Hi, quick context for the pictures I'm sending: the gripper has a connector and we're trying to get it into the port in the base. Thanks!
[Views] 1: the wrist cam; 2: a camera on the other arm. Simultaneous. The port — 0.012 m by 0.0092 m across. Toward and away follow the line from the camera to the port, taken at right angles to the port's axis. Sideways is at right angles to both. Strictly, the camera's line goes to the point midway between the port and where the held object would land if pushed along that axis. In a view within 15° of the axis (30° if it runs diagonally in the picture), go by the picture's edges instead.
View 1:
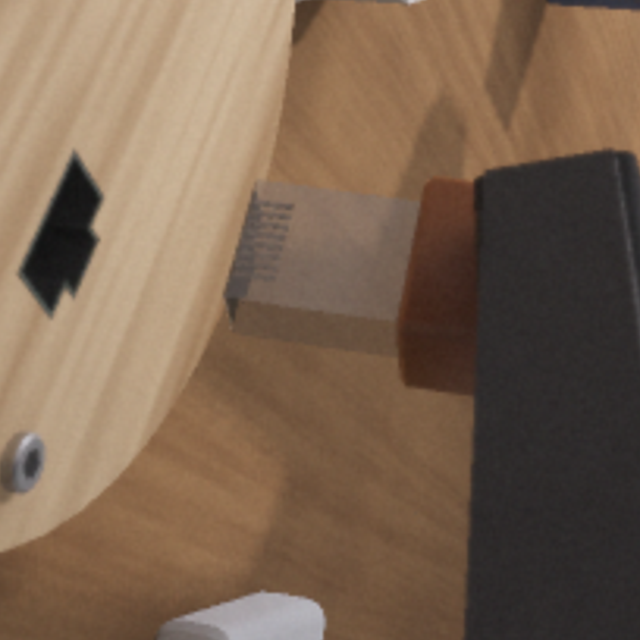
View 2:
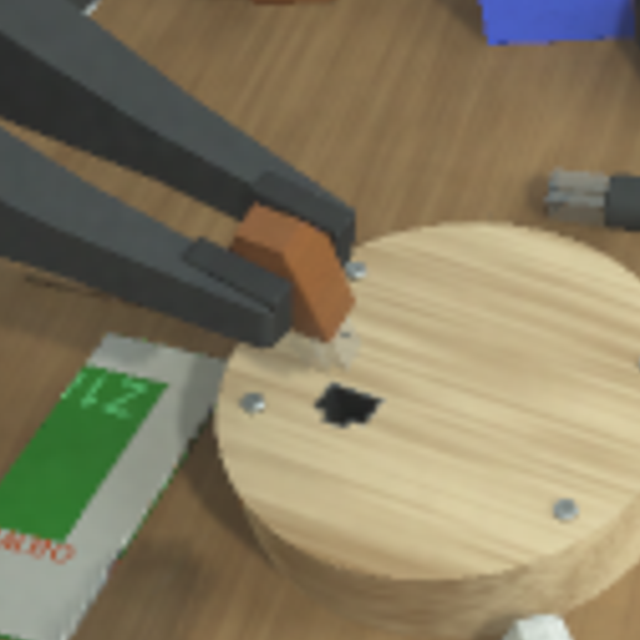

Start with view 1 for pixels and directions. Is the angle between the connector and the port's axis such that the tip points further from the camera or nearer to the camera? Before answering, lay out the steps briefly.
If it were straight, the connector would be seen about 67° from end-on
It's seen about 78° from end-on
Its back end leans 78 - 67 = 11° further from the camera, so its tip points nearer to the camera
Final answer: Nearer
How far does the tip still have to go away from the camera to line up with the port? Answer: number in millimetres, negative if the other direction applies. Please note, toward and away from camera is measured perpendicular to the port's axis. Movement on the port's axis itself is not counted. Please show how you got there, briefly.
View 1: tip at (243, 255), port at (62, 233)
View 2: tip at (329, 349), port at (348, 403)
Let g be the gap along the axis, d the offset away from view 1's camera, and s the offset downward in view 1
s ≈ 0.0 mm
In view 1 it looks 15.4 mm out along the axis: 0.87 g + 0.49 d = 15.4
In view 2 it looks 11.6 mm out along the axis: 0.66 g - 0.72 d + 0.21 s = 11.6
Solving: g = 17.7 mm, d = 0.1 mm
Final answer: -0.1
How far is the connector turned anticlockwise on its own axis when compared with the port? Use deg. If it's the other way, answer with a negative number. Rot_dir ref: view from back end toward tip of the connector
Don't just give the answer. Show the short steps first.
Across its tip, its midline runs from (226, 315) to (258, 198)
Matched to the port, that would run from (226, 315) to (258, 198)
So it's rolled about 0°
Final answer: 0
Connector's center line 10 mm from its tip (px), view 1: (355, 271)
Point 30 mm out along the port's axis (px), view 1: (376, 271)
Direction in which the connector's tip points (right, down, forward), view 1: [-0.99, -0.12, 0.11]
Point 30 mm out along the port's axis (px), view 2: (315, 308)
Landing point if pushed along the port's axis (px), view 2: (348, 403)
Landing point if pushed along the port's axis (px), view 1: (62, 233)
